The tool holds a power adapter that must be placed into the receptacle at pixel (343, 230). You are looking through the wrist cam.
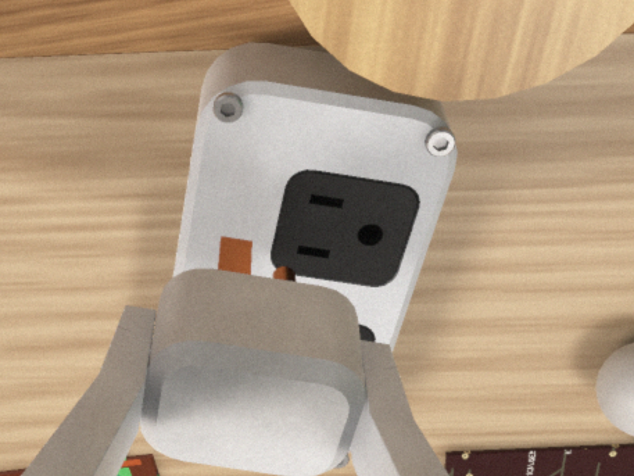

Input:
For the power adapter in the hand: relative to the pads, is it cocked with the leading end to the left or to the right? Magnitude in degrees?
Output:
right, 1°

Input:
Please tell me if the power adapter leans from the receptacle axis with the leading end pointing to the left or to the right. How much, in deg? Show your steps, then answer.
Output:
Leading end at x=255, y=270
30 mm back along its center line: x=252, y=366
If it were straight, that would be at x=254, y=363
The difference has a component of 3.1 px to the left
At about 5.59 px/mm, that's 3.1 / 5.59 = 0.6 mm
Its back end leans asin(0.6 / 30) = 1° that way, so its leading end points to the right
So: right, 1°

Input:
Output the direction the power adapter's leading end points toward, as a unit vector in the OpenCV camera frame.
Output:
[0.05, -0.61, 0.79]

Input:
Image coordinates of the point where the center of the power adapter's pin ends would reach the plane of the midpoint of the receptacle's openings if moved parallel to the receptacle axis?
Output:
x=256, y=237

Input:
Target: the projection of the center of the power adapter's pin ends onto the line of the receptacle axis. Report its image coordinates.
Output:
x=347, y=263
